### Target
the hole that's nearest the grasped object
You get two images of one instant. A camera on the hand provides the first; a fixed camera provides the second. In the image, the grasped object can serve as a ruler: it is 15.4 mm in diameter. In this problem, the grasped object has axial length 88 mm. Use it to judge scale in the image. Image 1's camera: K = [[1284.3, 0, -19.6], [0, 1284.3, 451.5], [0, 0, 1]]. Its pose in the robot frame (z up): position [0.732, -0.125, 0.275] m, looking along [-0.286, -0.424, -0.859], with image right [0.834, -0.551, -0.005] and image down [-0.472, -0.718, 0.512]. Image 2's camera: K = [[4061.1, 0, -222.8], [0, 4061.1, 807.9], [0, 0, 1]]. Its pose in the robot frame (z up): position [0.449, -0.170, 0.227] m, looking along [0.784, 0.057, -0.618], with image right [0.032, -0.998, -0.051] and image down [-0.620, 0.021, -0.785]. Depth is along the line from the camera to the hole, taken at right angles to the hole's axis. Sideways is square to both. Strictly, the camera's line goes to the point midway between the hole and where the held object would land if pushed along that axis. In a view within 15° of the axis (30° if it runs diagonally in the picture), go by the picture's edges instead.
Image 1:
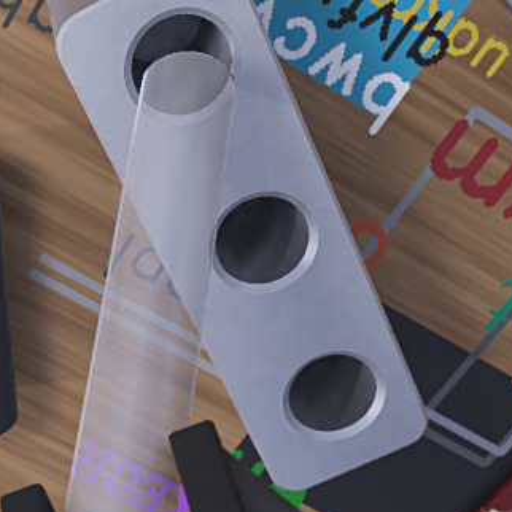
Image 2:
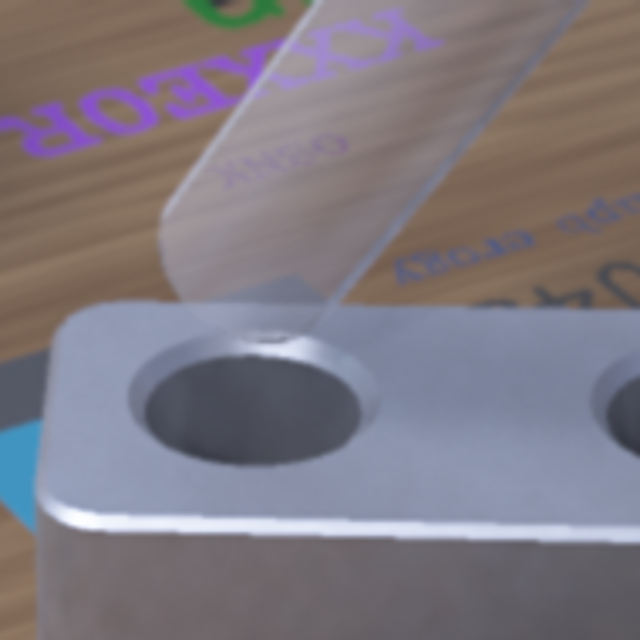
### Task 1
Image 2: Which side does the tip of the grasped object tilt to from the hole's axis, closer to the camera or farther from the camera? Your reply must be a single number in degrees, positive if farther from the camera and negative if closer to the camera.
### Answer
27

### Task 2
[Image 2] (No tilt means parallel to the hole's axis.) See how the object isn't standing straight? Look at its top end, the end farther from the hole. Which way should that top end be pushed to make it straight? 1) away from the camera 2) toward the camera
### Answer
1

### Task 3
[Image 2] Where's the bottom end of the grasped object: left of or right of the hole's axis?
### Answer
Left

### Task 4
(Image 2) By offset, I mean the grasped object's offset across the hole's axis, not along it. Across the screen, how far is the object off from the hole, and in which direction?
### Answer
0.9 mm to the left

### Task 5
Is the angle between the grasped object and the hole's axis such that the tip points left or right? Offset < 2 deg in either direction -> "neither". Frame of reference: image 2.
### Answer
Left

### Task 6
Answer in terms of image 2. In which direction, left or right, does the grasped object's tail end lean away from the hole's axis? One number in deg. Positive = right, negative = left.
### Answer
22
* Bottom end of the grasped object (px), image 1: (189, 82)
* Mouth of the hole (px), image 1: (182, 67)
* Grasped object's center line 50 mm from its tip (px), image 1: (148, 336)
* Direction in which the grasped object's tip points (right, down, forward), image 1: [0.19, -0.88, 0.43]
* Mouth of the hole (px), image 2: (253, 397)
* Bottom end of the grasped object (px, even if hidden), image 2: (244, 263)
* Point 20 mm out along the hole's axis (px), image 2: (258, 179)
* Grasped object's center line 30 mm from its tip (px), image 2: (404, 59)
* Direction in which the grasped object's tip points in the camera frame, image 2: [-0.28, 0.37, 0.88]
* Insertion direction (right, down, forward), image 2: [0.05, 0.78, 0.62]
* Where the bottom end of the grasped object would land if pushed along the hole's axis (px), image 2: (241, 397)
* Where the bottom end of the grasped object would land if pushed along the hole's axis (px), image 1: (179, 63)

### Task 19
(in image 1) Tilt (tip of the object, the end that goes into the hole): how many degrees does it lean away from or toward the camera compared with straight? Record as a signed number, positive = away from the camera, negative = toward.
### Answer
-24°

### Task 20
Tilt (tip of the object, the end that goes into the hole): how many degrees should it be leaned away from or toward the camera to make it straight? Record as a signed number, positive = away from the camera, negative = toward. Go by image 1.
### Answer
24°

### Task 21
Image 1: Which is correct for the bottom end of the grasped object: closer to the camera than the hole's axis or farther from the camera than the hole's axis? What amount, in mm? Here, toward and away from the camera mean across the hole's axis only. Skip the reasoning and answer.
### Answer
Closer, 0.9 mm

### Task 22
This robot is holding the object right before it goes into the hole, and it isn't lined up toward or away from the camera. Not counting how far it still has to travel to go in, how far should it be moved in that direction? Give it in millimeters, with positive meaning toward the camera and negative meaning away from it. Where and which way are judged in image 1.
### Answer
-0.9 mm
